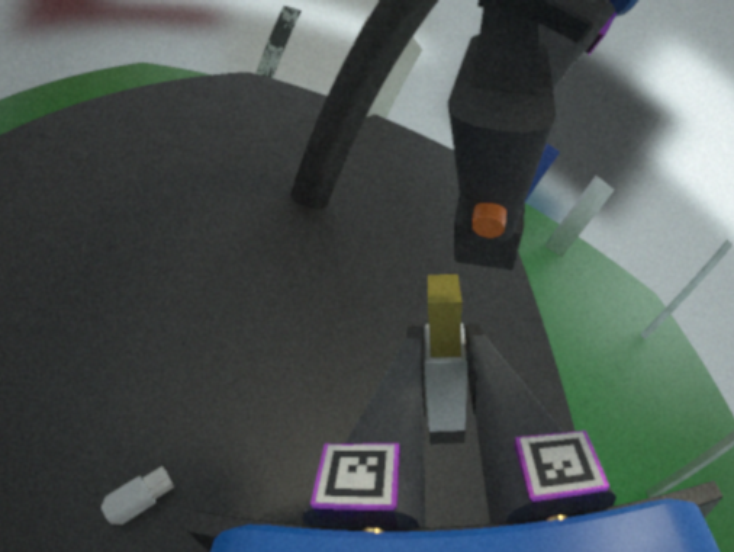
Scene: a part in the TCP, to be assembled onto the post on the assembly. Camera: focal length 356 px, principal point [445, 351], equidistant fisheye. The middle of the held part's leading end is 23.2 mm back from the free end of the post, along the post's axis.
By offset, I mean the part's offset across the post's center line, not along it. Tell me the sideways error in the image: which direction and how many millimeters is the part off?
Right, 15.1 mm
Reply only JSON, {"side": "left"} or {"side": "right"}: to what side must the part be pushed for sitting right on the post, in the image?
{"side": "left"}
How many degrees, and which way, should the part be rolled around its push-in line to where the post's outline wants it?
12.0° counterclockwise.
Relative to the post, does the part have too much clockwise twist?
Yes.
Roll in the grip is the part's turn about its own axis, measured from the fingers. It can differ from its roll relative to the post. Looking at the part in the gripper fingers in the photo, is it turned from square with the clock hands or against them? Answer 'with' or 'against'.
with
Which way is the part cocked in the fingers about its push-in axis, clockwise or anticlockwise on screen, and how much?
clockwise, 11.8°
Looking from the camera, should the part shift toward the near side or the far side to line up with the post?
Far side
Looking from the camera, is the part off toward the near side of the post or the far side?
Near side
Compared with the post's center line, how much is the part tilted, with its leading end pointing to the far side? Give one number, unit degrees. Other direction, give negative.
+31.3
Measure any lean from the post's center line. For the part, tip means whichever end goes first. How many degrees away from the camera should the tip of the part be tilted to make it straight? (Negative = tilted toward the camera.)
-31.3°
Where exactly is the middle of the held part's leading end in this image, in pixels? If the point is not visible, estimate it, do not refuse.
[488, 231]
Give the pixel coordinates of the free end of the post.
[443, 287]
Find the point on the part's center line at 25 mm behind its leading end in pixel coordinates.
[495, 174]
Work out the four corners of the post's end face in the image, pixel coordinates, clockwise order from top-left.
[428, 275], [457, 274], [461, 301], [427, 302]
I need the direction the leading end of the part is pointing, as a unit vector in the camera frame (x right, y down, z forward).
[0.02, 0.34, 0.94]
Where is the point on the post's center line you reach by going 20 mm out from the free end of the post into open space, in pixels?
[442, 236]
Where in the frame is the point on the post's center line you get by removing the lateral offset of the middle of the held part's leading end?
[442, 227]
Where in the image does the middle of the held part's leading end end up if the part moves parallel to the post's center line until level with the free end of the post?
[485, 293]
